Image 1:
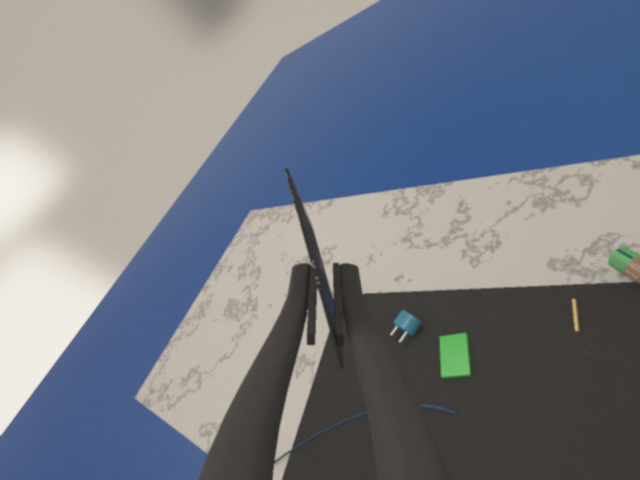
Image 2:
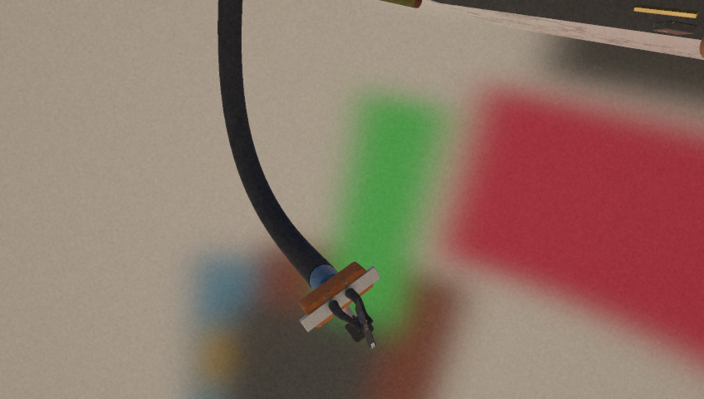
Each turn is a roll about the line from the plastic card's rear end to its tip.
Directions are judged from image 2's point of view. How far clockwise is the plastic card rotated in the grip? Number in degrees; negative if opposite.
15.9
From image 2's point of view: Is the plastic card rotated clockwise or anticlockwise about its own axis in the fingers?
clockwise
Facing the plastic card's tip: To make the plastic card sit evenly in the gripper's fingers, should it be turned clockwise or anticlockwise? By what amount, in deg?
15.9° anticlockwise
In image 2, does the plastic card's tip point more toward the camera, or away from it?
toward
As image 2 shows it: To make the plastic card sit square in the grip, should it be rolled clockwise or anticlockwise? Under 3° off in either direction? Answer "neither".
anticlockwise
